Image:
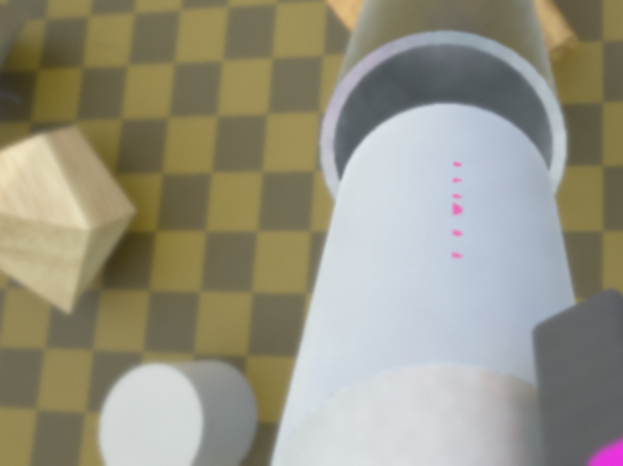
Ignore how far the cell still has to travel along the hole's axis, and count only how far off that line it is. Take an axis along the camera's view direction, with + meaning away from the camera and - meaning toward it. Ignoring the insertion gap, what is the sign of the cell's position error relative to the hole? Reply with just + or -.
+
